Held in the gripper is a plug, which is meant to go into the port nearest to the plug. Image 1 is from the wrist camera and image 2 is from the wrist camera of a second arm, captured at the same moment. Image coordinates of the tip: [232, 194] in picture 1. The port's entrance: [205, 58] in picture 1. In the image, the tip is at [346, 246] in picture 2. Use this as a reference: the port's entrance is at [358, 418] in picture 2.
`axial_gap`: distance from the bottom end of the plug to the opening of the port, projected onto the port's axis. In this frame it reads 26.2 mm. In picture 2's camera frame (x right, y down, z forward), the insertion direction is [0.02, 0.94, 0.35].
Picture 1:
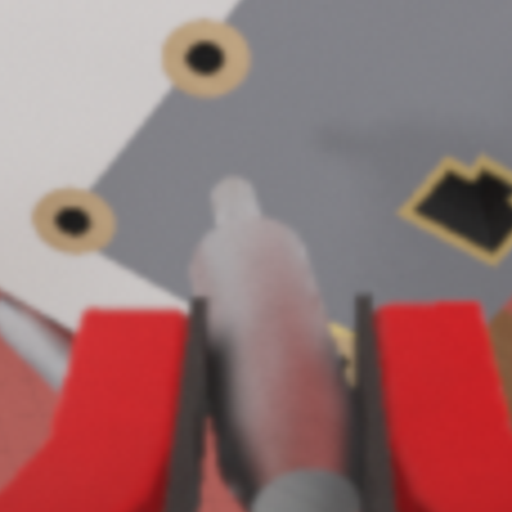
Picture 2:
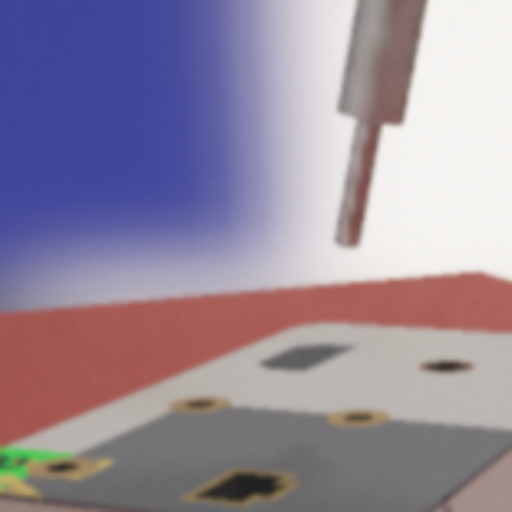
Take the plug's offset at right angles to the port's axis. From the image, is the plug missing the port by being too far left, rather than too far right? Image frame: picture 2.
Yes
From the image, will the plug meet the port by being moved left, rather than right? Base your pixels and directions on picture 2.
No
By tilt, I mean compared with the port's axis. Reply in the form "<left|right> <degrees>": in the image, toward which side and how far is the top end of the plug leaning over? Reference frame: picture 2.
right 12
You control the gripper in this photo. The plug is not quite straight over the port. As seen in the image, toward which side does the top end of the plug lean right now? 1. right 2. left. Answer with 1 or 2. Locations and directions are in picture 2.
1
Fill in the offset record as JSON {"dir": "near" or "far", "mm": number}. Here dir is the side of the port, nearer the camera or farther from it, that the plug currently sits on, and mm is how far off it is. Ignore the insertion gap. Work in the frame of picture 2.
{"dir": "near", "mm": 4.5}
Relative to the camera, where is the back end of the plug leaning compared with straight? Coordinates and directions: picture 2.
Toward the camera
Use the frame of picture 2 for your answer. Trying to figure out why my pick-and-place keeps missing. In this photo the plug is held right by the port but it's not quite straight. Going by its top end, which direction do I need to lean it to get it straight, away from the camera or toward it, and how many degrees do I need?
Away from the camera, 5°
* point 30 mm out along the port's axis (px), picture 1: [184, 200]
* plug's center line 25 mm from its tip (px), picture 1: [257, 302]
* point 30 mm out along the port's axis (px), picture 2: [351, 215]
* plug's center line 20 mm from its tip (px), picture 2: [373, 103]
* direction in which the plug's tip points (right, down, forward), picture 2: [-0.20, 0.89, 0.42]
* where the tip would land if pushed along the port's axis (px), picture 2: [352, 425]
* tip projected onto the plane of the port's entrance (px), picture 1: [243, 71]
